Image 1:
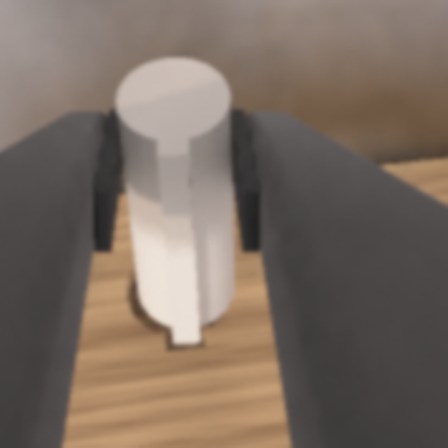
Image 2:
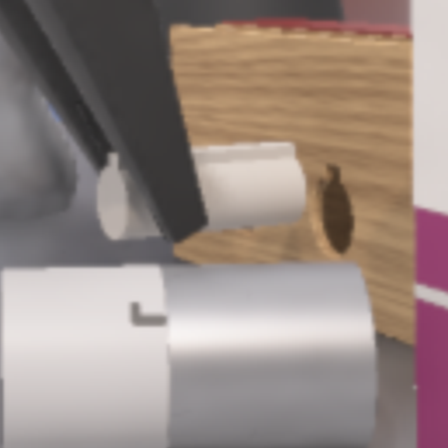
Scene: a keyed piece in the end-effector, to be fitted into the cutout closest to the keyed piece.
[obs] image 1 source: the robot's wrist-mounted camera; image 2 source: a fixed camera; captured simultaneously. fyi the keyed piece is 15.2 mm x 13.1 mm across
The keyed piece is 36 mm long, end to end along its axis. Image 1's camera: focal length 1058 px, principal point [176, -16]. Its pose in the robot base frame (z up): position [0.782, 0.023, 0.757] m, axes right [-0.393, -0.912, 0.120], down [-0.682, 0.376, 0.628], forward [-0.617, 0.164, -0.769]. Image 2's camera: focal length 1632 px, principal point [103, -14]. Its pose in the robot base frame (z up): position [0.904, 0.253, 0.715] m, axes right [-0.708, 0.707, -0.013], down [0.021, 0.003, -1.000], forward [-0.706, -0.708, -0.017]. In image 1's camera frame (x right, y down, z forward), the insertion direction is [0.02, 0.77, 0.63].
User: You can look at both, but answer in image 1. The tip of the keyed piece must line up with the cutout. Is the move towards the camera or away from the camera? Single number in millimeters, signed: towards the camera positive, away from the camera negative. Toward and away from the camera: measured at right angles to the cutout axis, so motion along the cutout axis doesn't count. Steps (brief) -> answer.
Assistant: Image 1: tip at [186, 285], cutout at [178, 288]
Image 2: tip at [287, 188], cutout at [331, 216]
Let g be the gap along the axis, d the offset away from image 1's camera, and s the offset to the right in image 1
s ≈ 1.1 mm
In image 1 it looks 0.4 mm out along the axis: 0.57 g + 0.82 d = 0.4
In image 2 it looks 7.6 mm out along the axis: 0.86 g + 0.14 d + 0.49 s = 7.6
Solving: g = 9.2 mm, d = -5.9 mm
Answer: -5.9

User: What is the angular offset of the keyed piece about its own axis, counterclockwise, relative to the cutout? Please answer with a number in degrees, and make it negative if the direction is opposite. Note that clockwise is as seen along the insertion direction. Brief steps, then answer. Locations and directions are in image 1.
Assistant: Across its tip, its midline runs from [139, 286] to [233, 284]
Matched to the cutout, that would run from [139, 291] to [233, 279]
So it's rolled about 7° clockwise
Answer: -7
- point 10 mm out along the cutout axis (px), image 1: [177, 246]
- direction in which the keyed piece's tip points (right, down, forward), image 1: [0.05, 0.77, 0.64]
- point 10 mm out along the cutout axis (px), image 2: [285, 220]
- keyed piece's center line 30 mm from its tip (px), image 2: [143, 200]
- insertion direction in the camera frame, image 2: [0.92, -0.02, 0.39]
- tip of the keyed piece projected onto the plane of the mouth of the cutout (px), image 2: [330, 185]
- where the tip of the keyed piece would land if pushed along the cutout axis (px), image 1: [187, 323]
